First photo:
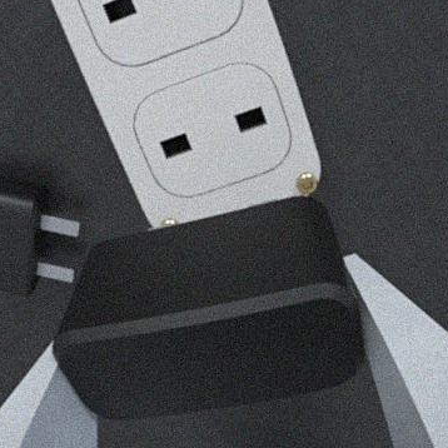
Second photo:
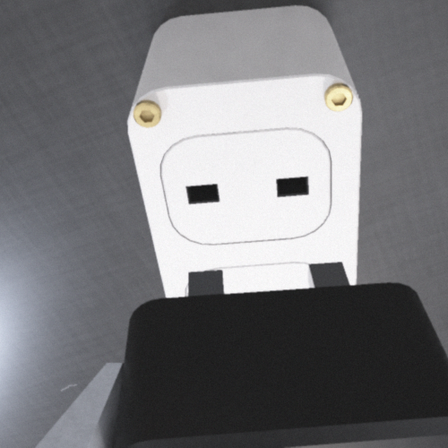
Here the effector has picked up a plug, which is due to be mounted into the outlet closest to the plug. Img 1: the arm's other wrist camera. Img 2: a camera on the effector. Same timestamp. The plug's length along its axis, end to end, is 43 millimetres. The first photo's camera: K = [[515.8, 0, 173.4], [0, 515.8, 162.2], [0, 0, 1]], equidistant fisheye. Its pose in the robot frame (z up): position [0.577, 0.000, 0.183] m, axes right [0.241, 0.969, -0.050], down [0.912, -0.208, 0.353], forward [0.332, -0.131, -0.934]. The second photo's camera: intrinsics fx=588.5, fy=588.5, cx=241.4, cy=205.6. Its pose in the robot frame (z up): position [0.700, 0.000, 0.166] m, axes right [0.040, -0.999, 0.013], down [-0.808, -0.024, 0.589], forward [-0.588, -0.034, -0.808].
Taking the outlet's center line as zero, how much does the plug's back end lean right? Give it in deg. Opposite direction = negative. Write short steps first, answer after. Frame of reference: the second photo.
Leading end at (265, 273)
30 mm back along its center line: (287, 407)
If it were straight, that would be at (274, 415)
The difference has a component of 12.3 px right
At about 6.98 px/mm, that's 12.3 / 6.98 = 1.8 mm
Its back end leans asin(1.8 / 30) = 3° that way, so its leading end points left
Answer: 3
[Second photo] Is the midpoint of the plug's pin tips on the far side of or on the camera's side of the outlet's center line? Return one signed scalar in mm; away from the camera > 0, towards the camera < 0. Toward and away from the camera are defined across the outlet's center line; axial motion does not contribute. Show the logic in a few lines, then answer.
The second photo: leading end at (265, 273), outlet at (247, 190)
The first photo: leading end at (214, 220), outlet at (213, 133)
Let g be the gap along the axis, d the offset away from the second photo's camera, and s the offset to the right in the second photo
s ≈ 2.8 mm
In the second photo it looks 15.5 mm out along the axis: 0.57 g + 0.82 d - 0.01 s = 15.5
In the first photo it looks 18.6 mm out along the axis: 0.3 g - 0.93 d + 0.23 s = 18.6
Solving: g = 37.6 mm, d = -7.2 mm
Answer: -7.2
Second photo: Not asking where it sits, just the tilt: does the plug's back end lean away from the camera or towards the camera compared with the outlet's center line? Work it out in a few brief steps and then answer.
If it were straight, the plug would be seen about 43° from end-on
It's seen about 40° from end-on
Its back end leans 43 - 40 = 3° towards the camera, so its leading end points away from the camera
Answer: towards
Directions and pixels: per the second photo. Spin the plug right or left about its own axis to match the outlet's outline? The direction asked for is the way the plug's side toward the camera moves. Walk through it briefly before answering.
Across its leading end, its midline runs from (189, 278) to (341, 268)
Matched to the outlet, that would run from (189, 282) to (341, 264)
So it's rolled about 4° right
Answer: left
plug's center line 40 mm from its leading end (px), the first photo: (207, 357)
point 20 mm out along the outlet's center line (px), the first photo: (214, 158)
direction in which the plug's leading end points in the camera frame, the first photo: [0.09, -0.41, 0.91]
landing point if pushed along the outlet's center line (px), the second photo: (258, 165)
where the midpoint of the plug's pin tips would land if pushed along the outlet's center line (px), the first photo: (211, 159)
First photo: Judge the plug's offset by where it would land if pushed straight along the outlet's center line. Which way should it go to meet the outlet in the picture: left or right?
Right
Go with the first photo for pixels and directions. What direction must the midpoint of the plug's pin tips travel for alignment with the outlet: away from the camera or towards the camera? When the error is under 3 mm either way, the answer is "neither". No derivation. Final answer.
towards
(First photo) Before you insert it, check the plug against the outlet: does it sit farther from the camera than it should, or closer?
Farther
